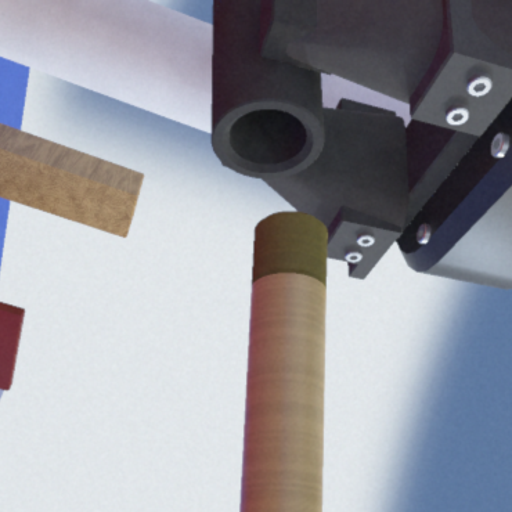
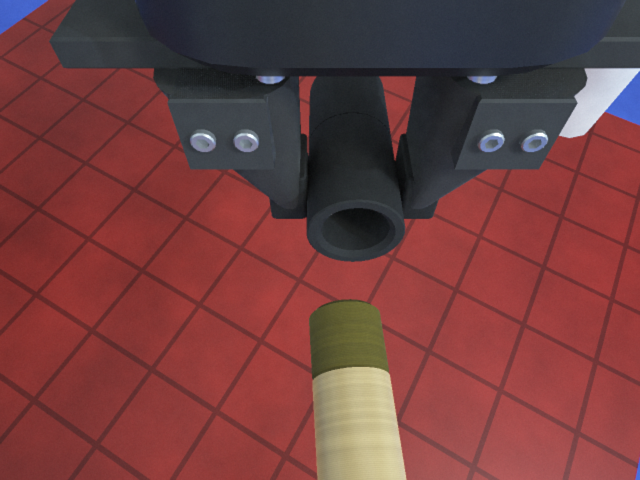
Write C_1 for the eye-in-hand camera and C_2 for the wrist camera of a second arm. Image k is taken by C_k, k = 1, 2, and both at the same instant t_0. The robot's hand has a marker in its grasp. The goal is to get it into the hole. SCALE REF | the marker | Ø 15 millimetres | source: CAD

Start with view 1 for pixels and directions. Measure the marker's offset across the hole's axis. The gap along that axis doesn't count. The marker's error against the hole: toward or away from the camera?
Toward
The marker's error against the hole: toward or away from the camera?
Toward
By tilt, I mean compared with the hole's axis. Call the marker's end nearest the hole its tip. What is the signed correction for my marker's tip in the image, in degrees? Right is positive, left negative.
-3°
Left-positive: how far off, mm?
-4 mm
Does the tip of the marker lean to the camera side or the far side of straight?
It leans to the camera side, by 3°.
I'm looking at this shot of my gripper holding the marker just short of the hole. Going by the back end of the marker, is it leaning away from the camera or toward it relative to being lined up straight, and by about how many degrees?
Away from the camera, 3°
